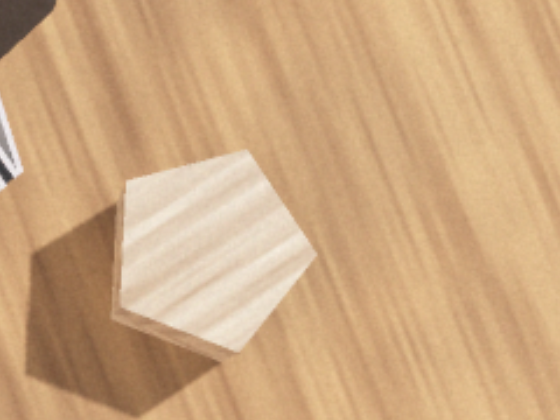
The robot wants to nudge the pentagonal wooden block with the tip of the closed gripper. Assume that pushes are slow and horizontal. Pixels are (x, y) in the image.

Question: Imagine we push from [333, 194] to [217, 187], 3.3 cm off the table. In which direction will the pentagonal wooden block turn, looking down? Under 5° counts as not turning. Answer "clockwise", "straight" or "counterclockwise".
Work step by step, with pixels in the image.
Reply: In the image, it goes mostly left.
The center of mass is at [202, 257]. Projected to the push's height, it's at [205, 252].
The push's line passes above the center of mass.
Pushing left, above the center of mass, turns it counterclockwise.
Answer: counterclockwise
